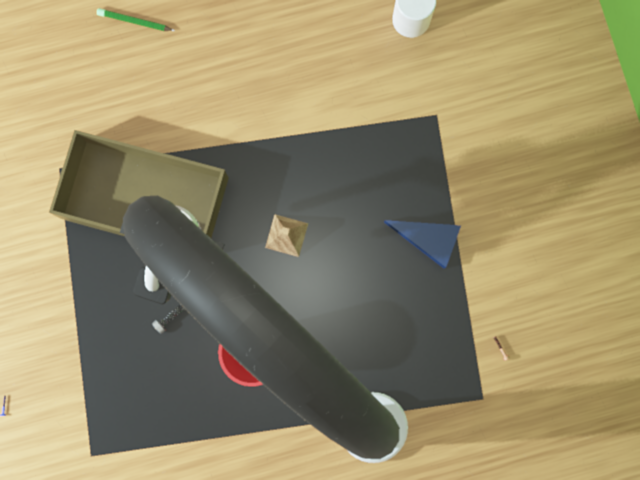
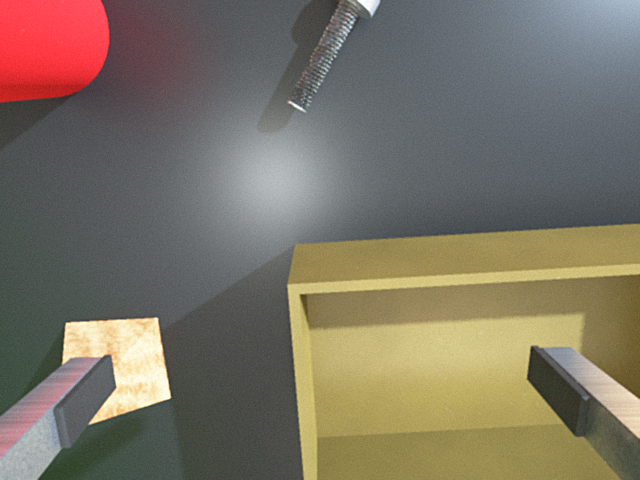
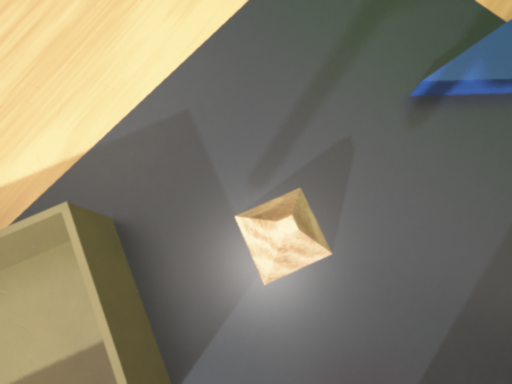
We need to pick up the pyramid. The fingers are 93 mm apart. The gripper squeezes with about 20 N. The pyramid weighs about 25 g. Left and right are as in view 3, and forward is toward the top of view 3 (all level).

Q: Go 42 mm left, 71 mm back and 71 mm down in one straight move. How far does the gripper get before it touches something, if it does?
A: All the way
